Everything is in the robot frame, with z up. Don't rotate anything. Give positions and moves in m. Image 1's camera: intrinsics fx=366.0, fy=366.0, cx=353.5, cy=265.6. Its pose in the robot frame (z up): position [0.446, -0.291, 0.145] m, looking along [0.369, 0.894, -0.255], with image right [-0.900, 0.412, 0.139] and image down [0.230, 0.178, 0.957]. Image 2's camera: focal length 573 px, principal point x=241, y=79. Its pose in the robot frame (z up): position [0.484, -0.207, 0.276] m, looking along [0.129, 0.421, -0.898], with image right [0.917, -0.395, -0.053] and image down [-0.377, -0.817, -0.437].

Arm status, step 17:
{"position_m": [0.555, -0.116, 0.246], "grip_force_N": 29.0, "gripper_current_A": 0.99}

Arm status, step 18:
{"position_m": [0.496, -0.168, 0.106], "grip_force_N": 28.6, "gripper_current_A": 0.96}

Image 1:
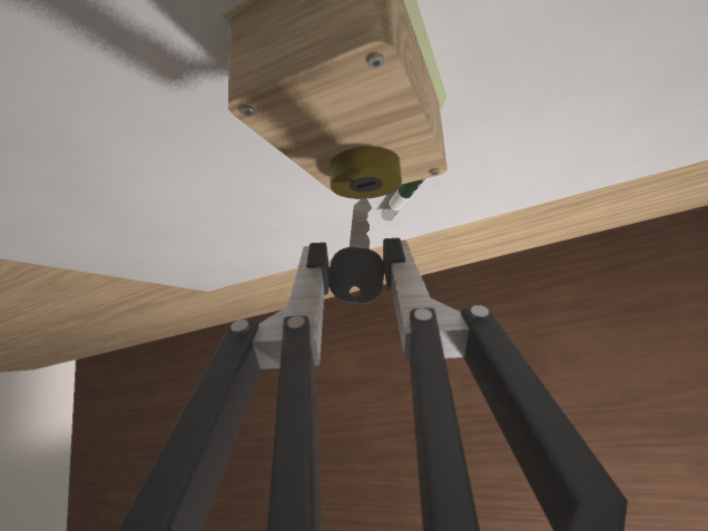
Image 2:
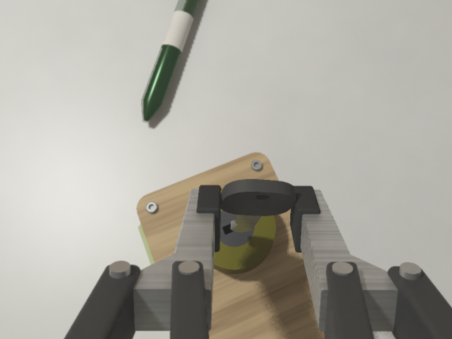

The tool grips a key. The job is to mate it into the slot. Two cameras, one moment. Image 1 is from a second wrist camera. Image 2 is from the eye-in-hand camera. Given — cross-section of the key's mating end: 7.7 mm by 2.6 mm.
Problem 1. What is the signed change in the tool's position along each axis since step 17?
[-0.059, -0.052, -0.140]
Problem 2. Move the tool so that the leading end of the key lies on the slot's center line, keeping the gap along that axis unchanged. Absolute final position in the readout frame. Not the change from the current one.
[0.496, -0.165, 0.106]
